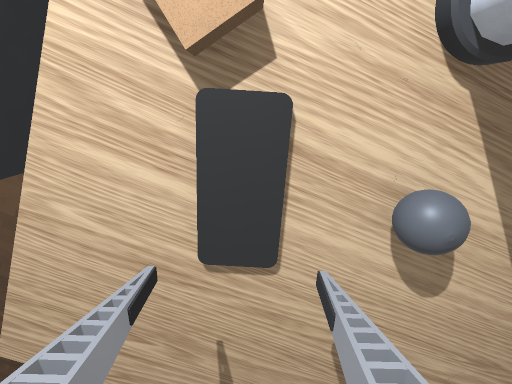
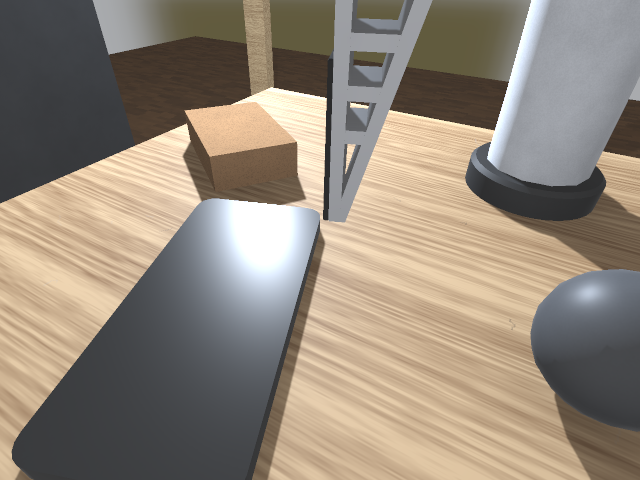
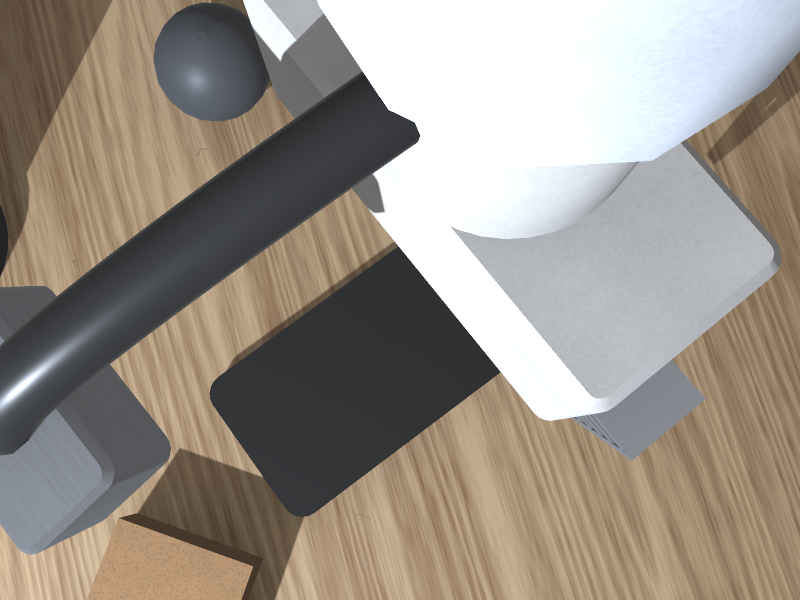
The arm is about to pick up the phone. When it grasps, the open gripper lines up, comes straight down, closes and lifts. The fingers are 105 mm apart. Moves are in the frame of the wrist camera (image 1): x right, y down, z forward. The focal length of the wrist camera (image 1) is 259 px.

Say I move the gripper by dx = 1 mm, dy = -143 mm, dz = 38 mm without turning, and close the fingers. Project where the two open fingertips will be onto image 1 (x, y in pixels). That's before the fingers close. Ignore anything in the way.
(176, 81) and (307, 85)

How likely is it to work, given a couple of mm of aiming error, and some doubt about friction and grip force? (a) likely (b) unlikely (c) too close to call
b

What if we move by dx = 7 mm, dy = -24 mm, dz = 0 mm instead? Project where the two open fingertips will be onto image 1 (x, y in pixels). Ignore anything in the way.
(167, 236) and (326, 241)

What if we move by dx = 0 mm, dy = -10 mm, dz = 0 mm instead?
(157, 257) and (316, 262)

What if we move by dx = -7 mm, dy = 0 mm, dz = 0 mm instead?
(146, 273) and (305, 278)

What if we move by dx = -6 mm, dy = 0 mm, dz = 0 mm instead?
(147, 273) and (307, 278)

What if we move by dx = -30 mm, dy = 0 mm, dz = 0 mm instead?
(111, 273) and (271, 278)

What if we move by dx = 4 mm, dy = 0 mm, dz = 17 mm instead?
(172, 265) and (317, 270)

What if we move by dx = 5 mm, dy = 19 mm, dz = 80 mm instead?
(194, 266) and (302, 269)

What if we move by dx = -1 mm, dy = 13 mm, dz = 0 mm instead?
(155, 293) and (314, 297)
